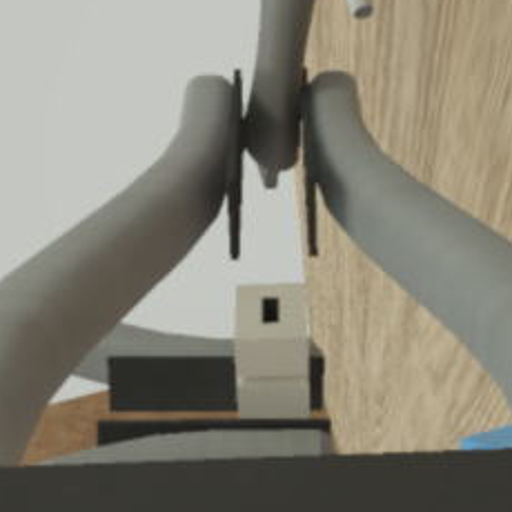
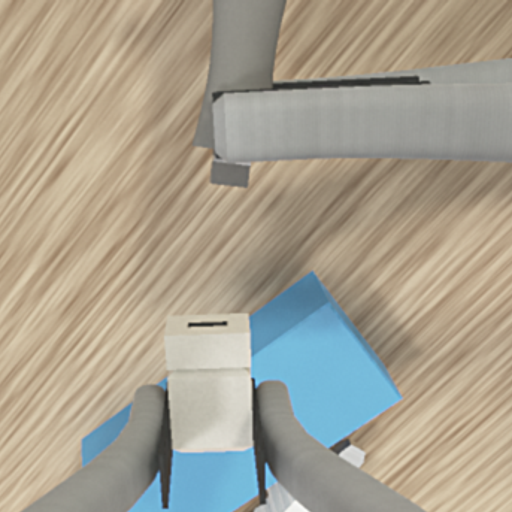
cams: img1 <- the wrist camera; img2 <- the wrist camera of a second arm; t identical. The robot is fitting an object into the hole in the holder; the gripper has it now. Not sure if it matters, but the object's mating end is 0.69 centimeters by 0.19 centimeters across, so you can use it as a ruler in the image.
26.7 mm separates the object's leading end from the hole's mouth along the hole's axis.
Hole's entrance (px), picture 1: (270, 310)
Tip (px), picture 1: (266, 176)
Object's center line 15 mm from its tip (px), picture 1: (276, 91)
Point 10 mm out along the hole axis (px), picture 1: (268, 256)
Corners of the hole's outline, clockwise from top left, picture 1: (262, 297), (279, 296), (279, 323), (261, 323)
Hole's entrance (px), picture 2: (207, 324)
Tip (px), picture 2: (228, 185)
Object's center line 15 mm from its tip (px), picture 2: (238, 98)
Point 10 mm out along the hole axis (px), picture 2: (205, 275)
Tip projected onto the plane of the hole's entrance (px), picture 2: (233, 322)
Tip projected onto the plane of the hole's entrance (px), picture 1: (272, 327)
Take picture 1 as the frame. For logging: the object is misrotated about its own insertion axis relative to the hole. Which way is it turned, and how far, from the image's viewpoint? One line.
counterclockwise 12 degrees
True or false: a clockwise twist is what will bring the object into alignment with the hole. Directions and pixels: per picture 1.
True
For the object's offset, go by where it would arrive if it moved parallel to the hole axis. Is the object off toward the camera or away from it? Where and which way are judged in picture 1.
toward
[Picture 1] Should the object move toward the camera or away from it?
away
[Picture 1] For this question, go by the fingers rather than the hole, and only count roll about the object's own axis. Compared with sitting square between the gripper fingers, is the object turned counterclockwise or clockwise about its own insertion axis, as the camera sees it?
Counterclockwise
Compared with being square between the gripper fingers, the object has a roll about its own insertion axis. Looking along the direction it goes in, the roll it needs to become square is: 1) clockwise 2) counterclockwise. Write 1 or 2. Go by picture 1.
1
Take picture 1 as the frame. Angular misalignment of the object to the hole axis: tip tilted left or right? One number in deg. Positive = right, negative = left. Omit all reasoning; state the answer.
-7
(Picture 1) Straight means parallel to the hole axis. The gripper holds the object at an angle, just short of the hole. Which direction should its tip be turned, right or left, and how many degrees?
Right, 7 degrees
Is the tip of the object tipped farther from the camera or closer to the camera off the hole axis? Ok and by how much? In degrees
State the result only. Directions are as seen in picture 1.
9° farther
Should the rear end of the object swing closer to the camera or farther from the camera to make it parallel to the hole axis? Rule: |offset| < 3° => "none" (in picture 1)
Farther
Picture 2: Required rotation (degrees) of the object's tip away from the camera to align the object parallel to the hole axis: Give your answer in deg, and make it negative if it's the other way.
8
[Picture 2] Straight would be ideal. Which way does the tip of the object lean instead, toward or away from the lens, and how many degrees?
Toward the lens, 8°
